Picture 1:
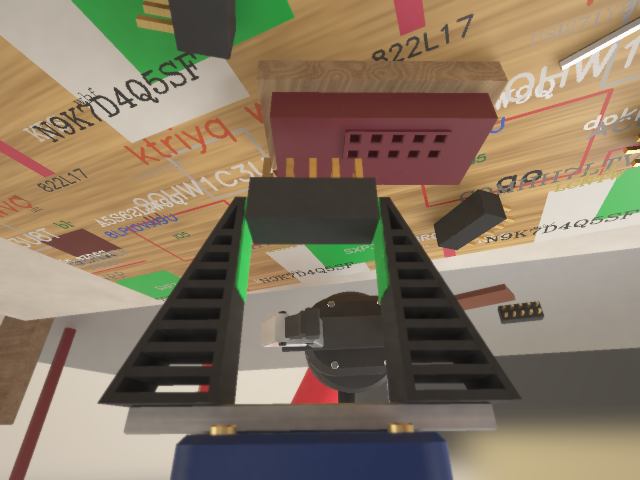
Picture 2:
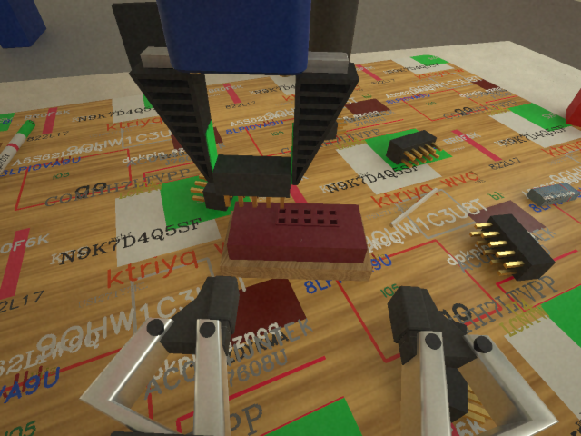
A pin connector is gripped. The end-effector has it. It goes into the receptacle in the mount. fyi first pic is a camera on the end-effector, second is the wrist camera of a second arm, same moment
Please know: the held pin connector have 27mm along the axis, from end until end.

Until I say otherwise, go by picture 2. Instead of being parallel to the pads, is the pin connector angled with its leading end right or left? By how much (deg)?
0.0°

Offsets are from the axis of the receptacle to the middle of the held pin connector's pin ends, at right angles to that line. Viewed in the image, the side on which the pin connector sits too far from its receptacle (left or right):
Left

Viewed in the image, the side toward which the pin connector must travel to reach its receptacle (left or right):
Right

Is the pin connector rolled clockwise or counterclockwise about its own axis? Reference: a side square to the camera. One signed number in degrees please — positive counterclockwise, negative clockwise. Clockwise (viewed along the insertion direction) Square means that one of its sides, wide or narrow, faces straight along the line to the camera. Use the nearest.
-8.4

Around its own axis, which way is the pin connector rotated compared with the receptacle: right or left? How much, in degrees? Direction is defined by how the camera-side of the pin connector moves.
0.4° left
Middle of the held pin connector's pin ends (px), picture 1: [312, 168]
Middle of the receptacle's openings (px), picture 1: [395, 147]
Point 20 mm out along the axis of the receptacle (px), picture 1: [402, 188]
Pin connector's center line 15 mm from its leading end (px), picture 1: [312, 201]
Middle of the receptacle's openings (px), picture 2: [307, 216]
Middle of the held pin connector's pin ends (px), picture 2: [255, 201]
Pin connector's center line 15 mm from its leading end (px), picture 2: [254, 182]
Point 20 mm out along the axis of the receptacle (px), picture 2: [309, 191]
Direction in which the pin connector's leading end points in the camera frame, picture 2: [-0.02, 0.71, 0.70]
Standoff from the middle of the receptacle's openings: 10.7 mm
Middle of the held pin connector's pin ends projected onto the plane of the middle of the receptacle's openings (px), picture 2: [256, 214]
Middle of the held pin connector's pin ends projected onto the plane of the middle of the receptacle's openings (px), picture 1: [312, 146]
